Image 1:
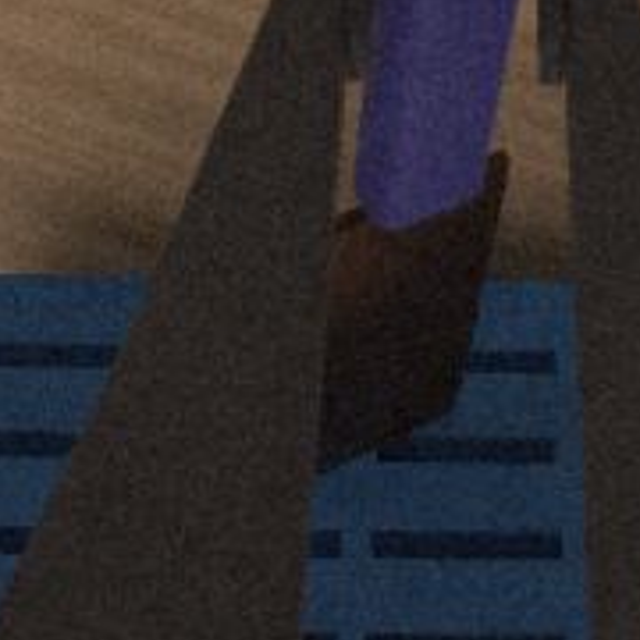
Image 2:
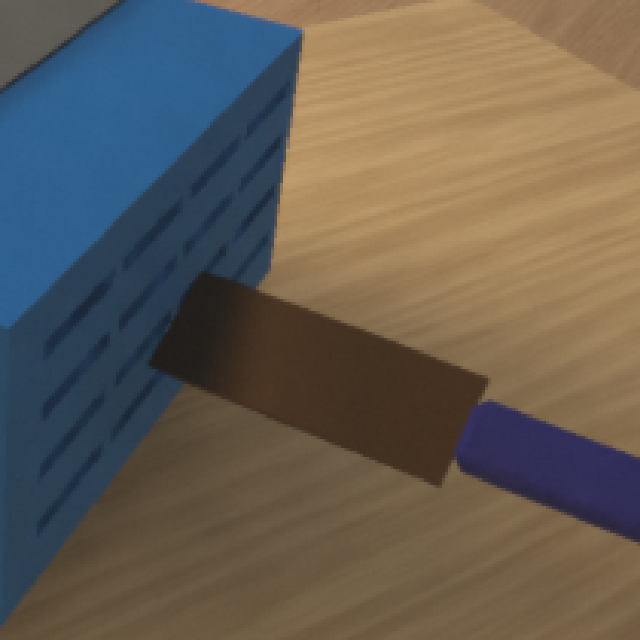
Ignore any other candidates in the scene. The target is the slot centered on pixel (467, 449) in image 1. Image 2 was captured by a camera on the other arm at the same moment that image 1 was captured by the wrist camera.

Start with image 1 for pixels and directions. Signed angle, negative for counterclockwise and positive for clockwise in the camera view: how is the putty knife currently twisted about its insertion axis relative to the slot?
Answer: -29°

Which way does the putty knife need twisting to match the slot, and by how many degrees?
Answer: Clockwise, 29°

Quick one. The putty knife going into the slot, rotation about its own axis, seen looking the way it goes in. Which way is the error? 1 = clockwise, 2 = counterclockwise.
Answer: 2

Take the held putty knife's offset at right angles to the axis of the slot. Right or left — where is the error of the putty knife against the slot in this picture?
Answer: Left

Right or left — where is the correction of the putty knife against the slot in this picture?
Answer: Right

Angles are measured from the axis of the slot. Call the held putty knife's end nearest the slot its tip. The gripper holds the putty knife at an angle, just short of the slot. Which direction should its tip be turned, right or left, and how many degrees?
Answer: Right, 5 degrees
